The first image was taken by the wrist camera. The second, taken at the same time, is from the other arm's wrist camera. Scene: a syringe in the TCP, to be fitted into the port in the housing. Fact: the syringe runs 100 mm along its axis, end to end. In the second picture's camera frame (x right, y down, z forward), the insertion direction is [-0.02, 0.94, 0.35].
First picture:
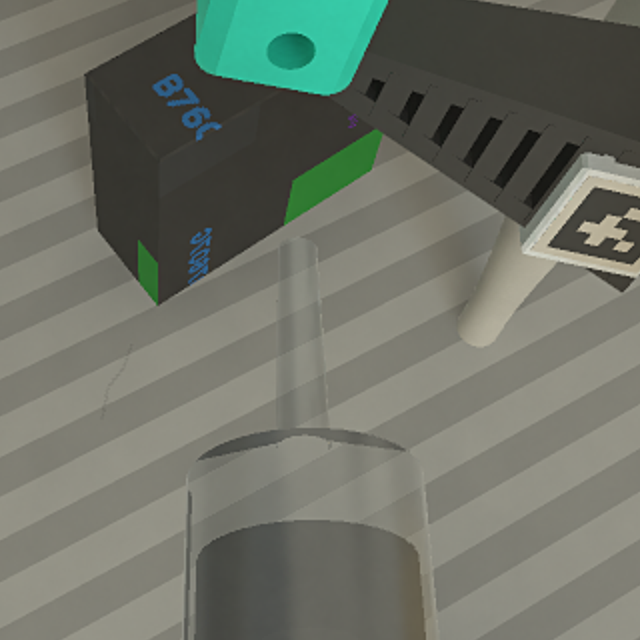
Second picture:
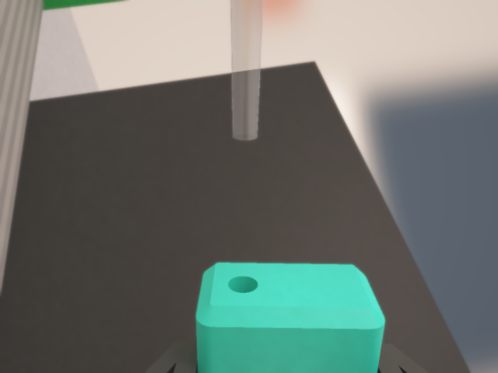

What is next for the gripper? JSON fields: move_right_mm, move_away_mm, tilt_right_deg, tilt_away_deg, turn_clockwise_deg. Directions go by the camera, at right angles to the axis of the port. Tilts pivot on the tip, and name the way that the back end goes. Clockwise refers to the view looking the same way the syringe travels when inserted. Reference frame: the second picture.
{"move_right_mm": 0.0, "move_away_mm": 0.0, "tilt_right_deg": 0, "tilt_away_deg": 0, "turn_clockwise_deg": 0}
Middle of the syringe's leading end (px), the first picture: (297, 249)
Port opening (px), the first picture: (291, 51)
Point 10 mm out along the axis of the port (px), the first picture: (293, 126)
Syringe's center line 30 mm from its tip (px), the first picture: (307, 576)
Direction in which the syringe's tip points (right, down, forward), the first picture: [0.00, -0.85, 0.53]
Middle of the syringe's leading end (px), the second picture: (244, 137)
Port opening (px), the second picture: (242, 284)
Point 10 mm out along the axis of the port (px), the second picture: (243, 228)
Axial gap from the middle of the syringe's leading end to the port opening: 25 mm
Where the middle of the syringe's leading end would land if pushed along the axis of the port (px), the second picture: (242, 284)
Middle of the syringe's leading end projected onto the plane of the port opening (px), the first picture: (291, 51)
